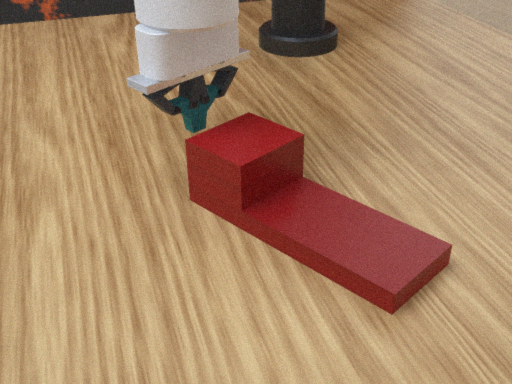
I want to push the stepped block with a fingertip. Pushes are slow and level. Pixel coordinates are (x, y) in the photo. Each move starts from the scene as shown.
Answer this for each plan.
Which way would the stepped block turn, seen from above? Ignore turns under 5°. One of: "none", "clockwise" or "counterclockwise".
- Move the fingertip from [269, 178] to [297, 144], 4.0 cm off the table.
none
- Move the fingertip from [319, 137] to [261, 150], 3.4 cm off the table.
counterclockwise
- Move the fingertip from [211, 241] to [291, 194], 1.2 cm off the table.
none
